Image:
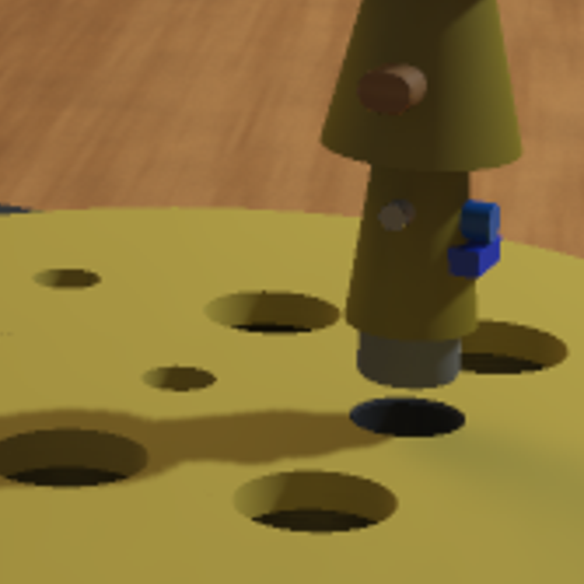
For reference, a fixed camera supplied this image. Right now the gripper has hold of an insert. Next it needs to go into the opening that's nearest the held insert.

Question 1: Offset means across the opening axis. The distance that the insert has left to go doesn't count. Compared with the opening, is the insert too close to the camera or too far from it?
Too close
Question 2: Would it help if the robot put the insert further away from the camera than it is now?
Yes
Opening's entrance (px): (407, 416)
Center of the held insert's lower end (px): (407, 372)
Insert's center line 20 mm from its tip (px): (417, 208)
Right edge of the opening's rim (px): (461, 419)
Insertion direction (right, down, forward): [-0.09, 0.94, 0.32]
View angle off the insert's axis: 71 degrees
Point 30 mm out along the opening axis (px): (420, 173)
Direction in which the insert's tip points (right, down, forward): [-0.10, 0.94, 0.31]
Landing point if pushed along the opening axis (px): (405, 426)
